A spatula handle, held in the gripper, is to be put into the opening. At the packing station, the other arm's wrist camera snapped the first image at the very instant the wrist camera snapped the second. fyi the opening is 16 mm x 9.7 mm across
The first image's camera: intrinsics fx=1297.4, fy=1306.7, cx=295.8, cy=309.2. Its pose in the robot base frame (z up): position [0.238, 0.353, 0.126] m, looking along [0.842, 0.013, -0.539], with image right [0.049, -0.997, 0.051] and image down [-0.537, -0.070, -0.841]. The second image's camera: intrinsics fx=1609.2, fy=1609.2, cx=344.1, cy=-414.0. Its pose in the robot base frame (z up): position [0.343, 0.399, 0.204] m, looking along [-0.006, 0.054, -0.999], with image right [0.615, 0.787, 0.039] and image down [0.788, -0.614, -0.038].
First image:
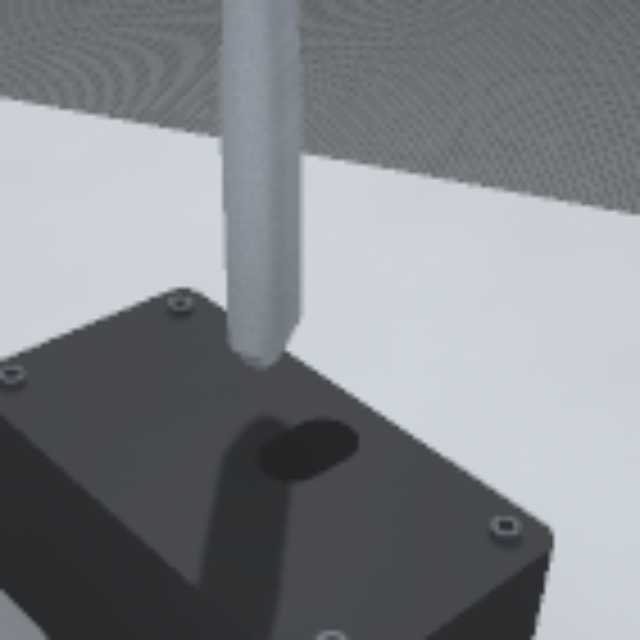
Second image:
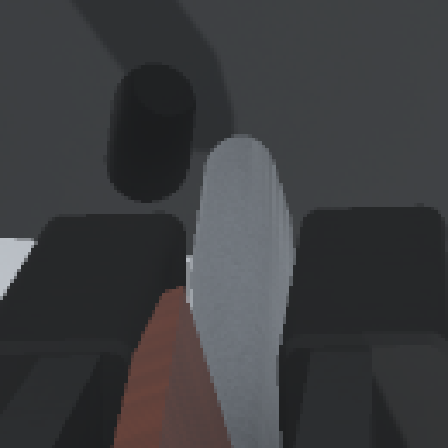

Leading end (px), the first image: [266, 350]
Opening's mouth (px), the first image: [308, 449]
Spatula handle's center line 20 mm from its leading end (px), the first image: [263, 227]
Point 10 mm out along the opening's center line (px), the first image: [312, 389]
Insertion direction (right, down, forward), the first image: [-0.05, 0.84, 0.54]
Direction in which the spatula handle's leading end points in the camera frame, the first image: [0.00, 0.82, 0.58]
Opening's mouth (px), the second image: [150, 133]
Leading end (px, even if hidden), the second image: [248, 190]
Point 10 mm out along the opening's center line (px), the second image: [143, 160]
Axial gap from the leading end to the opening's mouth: 9 mm
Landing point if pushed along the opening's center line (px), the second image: [250, 164]
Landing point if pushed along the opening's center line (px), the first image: [263, 401]
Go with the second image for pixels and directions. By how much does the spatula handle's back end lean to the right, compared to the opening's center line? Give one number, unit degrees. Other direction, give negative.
0
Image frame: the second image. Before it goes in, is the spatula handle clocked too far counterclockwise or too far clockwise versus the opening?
counterclockwise
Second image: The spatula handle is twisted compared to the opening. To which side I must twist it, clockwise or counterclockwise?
Clockwise
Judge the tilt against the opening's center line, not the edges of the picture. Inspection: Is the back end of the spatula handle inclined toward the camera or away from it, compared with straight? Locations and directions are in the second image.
The back end is inclined 4° toward the camera.
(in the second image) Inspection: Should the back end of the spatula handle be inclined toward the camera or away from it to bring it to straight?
The back end should be inclined 4° away from the camera.
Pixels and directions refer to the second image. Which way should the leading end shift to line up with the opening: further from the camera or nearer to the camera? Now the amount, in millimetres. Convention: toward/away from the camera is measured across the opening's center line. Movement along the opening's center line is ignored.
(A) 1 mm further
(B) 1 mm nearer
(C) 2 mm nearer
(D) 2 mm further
C
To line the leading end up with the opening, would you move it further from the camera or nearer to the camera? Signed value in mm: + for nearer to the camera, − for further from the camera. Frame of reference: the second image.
+2
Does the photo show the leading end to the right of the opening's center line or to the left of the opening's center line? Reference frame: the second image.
Right
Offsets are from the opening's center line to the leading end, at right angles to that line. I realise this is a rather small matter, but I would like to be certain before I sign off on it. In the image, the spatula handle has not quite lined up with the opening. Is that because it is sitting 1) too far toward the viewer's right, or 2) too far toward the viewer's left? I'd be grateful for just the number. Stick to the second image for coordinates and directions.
1
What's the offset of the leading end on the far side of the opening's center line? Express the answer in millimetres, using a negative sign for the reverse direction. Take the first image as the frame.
+10
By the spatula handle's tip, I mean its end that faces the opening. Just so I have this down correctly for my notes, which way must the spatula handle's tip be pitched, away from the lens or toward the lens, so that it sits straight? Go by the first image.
Toward
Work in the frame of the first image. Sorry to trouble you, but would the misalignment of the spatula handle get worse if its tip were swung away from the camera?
Yes
